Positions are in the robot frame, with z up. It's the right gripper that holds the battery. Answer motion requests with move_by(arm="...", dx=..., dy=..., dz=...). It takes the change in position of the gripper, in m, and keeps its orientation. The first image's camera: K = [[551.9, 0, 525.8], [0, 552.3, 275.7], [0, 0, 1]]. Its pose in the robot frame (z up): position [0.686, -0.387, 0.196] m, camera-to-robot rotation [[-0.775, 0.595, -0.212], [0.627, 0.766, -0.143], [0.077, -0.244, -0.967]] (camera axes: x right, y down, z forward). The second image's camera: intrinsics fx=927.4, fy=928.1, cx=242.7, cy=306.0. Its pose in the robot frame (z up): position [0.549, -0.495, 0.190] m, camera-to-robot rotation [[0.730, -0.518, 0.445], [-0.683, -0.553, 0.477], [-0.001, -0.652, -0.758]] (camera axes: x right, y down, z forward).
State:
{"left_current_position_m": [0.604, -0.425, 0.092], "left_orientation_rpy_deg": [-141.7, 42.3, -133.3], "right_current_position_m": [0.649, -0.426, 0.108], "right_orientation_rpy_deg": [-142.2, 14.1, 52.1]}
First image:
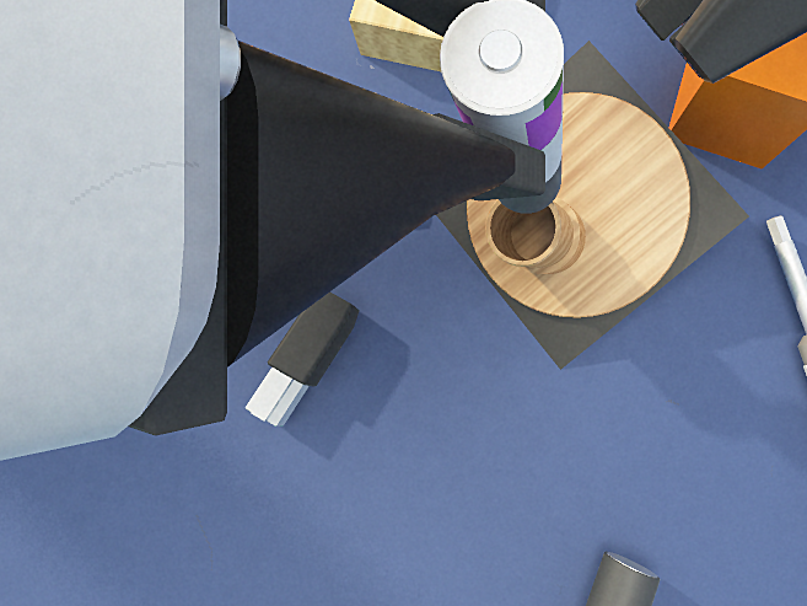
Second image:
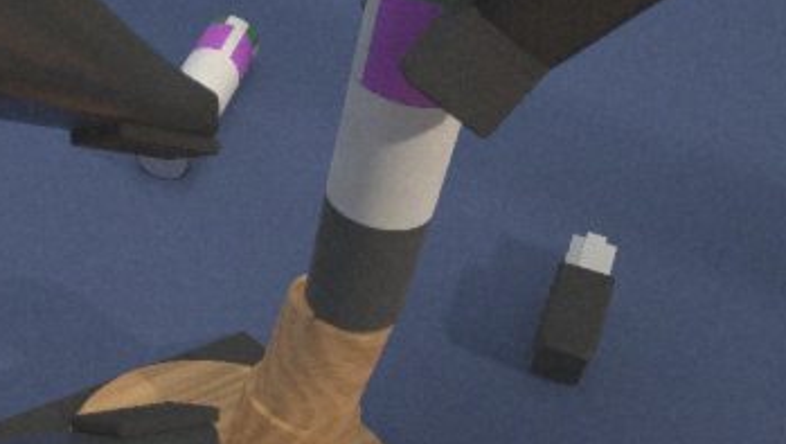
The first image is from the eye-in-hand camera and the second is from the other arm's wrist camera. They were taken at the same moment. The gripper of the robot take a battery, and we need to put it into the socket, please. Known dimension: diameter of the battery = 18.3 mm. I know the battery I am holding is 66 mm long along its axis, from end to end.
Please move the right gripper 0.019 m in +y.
move_by(arm="right", dx=0.000, dy=0.019, dz=0.000)
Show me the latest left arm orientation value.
[-141.7, 42.3, -133.3]
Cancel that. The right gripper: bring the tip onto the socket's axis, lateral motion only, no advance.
move_by(arm="right", dx=0.009, dy=0.007, dz=-0.004)
